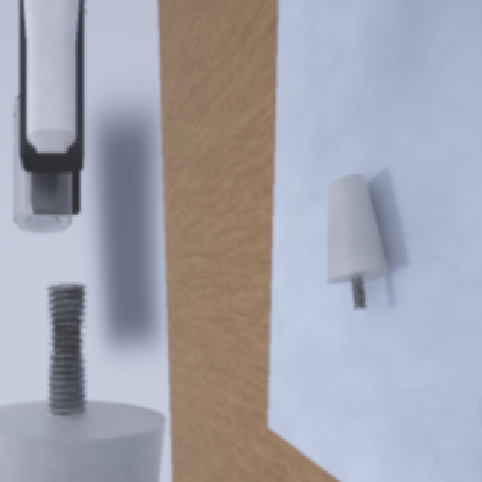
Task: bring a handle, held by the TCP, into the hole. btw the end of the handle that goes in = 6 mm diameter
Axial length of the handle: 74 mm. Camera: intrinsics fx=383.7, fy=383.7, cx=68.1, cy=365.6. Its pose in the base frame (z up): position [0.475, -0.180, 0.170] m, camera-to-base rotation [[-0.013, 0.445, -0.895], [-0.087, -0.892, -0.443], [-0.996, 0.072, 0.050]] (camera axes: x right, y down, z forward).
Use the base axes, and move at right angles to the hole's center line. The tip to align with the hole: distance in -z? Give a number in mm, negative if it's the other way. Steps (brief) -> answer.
Move right ≈ -4.0 mm, along [-0.05, -0.11, -0.99]
Move away from the camera ≈ 19.9 mm, along [-0.88, -0.46, 0.09]
z: -4.0 × -0.99 + 19.9 × 0.09 = 5.8 mm
=> -5.8
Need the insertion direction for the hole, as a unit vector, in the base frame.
[-0.47, 0.88, -0.07]
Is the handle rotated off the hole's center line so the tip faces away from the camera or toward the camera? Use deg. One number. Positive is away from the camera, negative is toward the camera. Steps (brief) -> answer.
If it were straight, the handle would be seen about 77° from end-on
It's seen about 82° from end-on
Its tail end leans 82 - 77 = 5° away from the camera, so its tip points toward the camera
=> -5
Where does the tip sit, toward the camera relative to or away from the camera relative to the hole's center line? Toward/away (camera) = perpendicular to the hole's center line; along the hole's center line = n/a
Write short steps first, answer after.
Tip at (66, 285), hole at (42, 224)
Gap along the axis ≈ 16.6 mm
Pushed straight in, it lands at (66, 170)
Its miss has a component of 53.1 px toward the camera
Scale that way ≈ 2.67 px/mm
Offset = 53.1 / 2.67 = 19.9 mm
=> Toward
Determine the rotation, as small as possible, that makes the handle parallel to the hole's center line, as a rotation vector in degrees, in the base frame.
[0, 0, 5]
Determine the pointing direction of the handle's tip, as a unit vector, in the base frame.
[-0.38, 0.92, -0.07]
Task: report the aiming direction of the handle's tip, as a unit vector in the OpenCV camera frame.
[-0.01, -1.00, -0.07]
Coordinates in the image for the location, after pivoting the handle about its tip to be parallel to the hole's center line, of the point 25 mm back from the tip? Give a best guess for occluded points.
(66, 461)
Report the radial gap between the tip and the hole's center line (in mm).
20.3 mm
